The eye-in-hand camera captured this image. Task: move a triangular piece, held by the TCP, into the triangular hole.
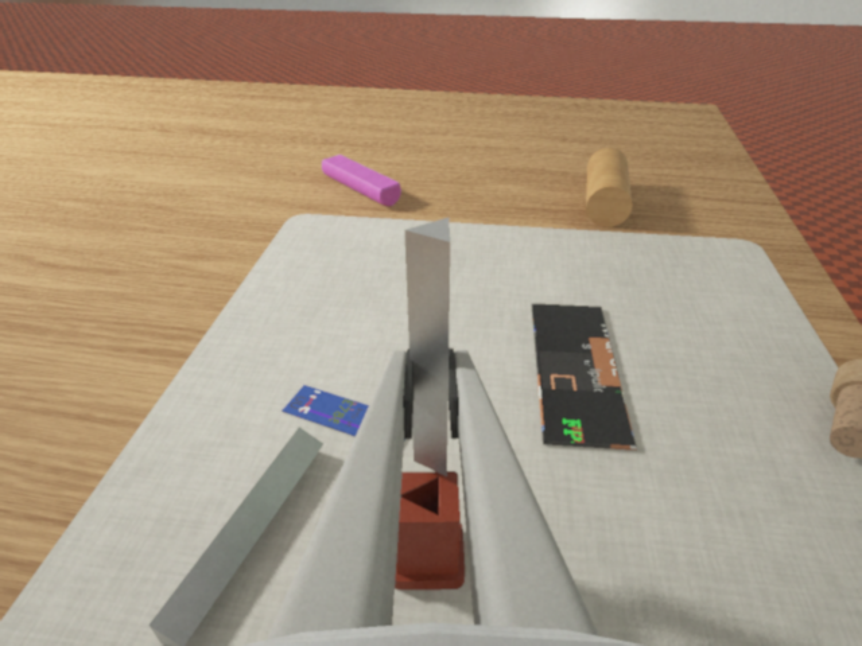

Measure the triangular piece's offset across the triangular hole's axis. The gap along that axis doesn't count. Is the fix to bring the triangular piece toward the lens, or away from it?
Toward the lens, 10 mm.
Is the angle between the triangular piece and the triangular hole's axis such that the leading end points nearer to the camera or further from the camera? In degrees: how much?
0.7° nearer
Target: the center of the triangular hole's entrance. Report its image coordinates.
(426, 495)
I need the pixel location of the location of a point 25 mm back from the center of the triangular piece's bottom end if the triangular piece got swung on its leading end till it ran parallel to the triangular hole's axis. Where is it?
(435, 397)
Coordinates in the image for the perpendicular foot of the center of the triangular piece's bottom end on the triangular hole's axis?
(425, 490)
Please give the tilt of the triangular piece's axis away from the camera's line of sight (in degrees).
39.2
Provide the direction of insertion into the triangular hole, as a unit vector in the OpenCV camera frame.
[0.01, 0.79, 0.61]
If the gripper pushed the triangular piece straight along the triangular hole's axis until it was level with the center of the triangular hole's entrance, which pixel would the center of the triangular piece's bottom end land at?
(435, 466)
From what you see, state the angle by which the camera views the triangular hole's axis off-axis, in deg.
35.3
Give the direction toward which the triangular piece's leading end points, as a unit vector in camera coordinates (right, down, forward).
[0.01, 0.80, 0.60]
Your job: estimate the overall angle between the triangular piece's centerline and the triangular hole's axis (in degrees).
0.7
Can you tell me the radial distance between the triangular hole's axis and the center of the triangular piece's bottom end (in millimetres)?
10
